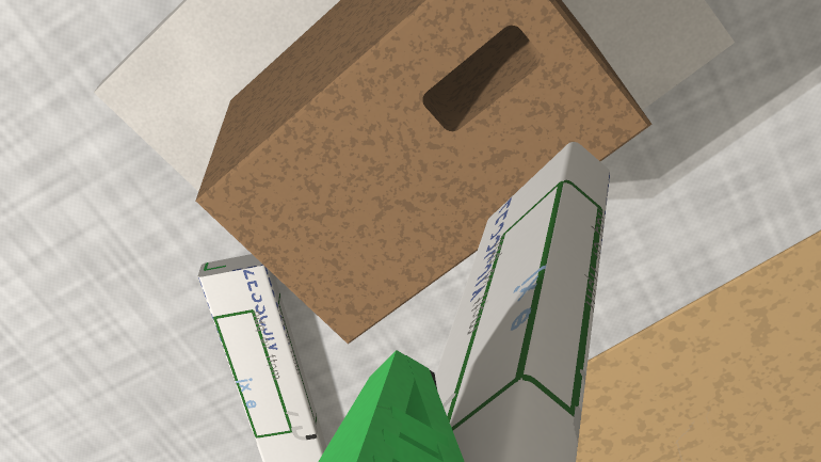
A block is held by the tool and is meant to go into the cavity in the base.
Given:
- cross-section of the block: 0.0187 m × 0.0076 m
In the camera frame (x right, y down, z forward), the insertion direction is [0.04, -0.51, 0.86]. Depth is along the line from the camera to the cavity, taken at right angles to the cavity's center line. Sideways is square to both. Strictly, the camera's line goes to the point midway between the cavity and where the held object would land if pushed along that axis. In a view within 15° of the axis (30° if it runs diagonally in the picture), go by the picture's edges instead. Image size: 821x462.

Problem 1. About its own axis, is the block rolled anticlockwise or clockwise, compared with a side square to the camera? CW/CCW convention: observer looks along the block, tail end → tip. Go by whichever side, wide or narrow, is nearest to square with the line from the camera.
Clockwise

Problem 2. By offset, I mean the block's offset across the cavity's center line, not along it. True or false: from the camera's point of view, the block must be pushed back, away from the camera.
False

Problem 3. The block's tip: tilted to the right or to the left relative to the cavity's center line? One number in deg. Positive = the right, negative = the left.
14

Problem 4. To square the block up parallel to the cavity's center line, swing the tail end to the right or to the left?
Right

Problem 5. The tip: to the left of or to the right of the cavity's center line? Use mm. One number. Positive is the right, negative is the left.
3.3

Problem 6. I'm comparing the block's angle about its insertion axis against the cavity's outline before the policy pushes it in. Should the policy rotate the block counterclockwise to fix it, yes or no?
No.

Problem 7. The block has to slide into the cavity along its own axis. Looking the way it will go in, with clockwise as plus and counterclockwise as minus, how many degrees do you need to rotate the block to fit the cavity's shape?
+11°
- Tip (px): [546, 199]
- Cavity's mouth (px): [481, 80]
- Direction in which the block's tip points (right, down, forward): [0.30, -0.51, 0.81]
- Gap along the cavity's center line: 31.7 mm
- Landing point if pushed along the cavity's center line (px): [516, 119]
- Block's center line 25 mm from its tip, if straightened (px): [580, 288]
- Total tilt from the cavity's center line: 15 degrees
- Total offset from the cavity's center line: 9.6 mm
